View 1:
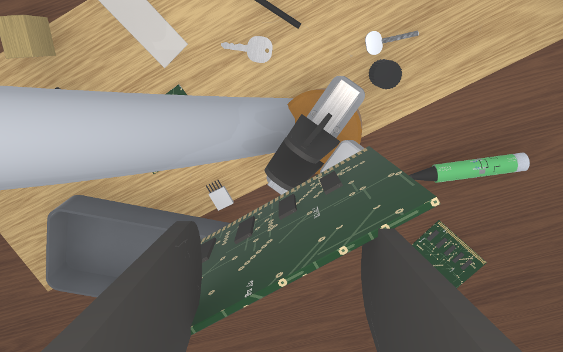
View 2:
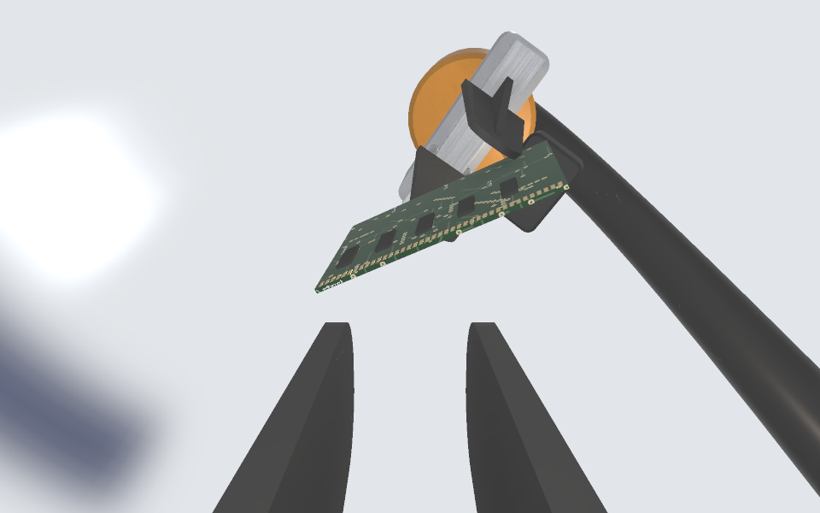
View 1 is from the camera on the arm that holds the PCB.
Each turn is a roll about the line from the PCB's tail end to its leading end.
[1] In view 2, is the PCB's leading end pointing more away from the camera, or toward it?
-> toward
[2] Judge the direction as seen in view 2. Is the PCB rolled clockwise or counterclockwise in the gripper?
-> clockwise
